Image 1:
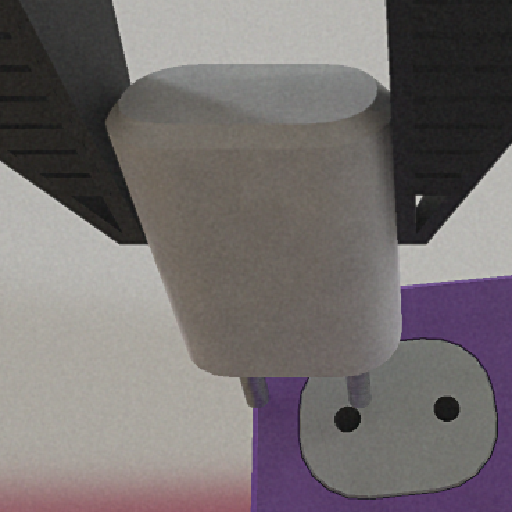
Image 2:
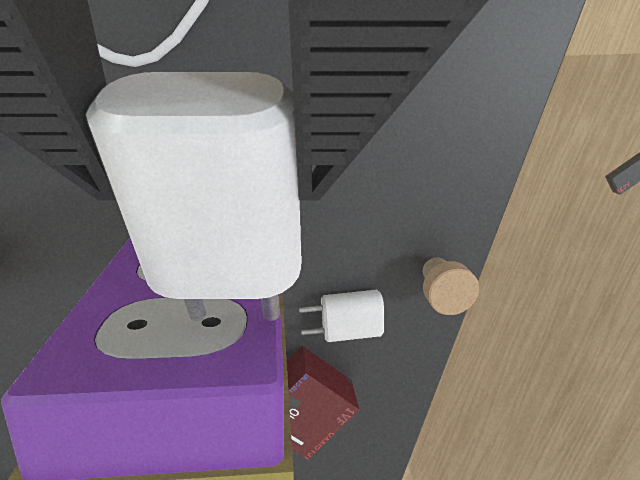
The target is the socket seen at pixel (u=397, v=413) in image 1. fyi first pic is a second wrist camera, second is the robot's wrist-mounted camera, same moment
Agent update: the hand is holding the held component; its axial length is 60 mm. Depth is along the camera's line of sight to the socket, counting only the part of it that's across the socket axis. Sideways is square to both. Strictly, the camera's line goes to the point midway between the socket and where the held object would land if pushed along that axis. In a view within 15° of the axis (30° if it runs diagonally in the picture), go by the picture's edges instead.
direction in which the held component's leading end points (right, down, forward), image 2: [0.00, 0.74, 0.67]

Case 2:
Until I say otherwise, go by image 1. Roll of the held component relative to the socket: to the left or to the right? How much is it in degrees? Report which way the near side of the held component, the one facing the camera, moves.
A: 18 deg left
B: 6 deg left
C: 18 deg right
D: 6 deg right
B

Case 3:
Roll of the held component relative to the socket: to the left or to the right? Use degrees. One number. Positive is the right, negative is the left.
-6
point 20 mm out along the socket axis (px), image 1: (390, 378)
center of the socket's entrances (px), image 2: (174, 323)

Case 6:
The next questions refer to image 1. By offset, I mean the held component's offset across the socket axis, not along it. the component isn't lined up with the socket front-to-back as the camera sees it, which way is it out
back, away from the camera

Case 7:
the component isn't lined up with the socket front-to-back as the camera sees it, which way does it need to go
forward, toward the camera
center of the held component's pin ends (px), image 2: (234, 315)

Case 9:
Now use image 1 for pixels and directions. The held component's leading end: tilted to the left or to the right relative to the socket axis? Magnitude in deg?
left, 10 deg

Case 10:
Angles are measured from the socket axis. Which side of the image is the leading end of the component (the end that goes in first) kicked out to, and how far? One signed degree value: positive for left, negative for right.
10°
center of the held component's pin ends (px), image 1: (309, 400)
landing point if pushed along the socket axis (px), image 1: (313, 406)
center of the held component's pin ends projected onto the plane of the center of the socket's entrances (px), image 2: (235, 327)
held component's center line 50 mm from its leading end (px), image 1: (264, 164)

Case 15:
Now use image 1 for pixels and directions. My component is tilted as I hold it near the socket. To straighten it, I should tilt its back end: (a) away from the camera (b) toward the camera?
b

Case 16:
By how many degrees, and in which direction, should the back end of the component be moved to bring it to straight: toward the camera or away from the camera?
19°, toward the camera
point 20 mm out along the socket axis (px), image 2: (167, 253)
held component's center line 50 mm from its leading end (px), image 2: (201, 144)

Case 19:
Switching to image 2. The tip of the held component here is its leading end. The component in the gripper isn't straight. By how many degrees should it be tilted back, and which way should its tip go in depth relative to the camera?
20°, tip toward the camera

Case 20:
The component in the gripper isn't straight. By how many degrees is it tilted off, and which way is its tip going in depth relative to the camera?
20°, tip away from the camera
